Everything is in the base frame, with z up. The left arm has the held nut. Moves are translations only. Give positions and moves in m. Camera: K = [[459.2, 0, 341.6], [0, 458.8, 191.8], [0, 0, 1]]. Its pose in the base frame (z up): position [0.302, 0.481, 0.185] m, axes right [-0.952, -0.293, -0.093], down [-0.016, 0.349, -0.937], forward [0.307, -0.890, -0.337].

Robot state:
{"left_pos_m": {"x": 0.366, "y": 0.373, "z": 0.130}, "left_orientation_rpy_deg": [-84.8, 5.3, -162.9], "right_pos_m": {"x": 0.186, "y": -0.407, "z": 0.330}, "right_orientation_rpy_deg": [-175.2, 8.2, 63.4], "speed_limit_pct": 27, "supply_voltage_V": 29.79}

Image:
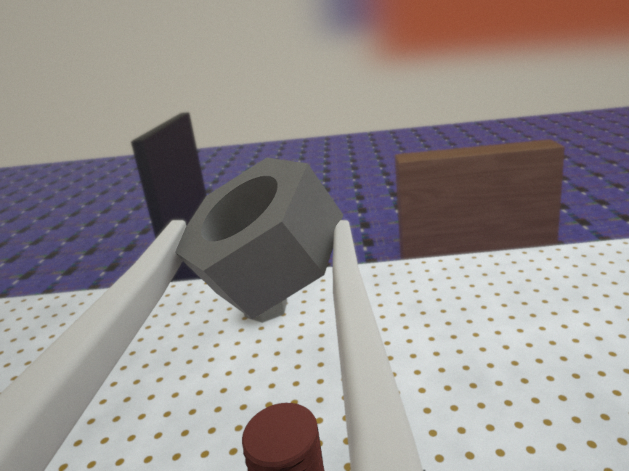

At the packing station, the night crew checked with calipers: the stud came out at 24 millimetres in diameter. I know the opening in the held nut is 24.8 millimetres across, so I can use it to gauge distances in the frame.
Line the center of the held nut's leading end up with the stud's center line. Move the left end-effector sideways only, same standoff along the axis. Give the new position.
{"x": 0.367, "y": 0.388, "z": 0.130}
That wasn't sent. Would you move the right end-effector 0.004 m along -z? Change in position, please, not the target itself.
{"x": 0.000, "y": 0.000, "z": -0.004}
